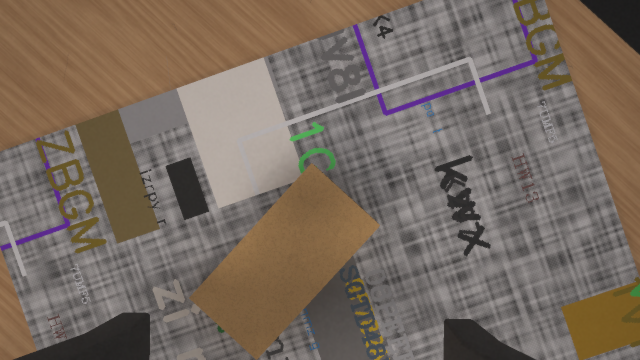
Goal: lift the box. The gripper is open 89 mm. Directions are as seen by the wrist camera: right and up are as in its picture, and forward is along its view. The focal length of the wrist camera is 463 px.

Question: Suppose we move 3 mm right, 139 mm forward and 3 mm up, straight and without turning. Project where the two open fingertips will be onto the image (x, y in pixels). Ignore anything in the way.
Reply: [239, 255] and [387, 258]

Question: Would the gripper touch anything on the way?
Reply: Yes.

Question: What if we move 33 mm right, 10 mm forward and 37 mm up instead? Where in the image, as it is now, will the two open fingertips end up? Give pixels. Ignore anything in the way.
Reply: [260, 213] and [536, 217]

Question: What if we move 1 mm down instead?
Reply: [149, 340] and [443, 346]

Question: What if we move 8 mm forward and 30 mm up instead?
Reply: [159, 236] and [436, 241]

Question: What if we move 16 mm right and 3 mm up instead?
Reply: [201, 329] and [496, 336]

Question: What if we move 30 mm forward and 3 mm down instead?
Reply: [180, 317] and [421, 322]
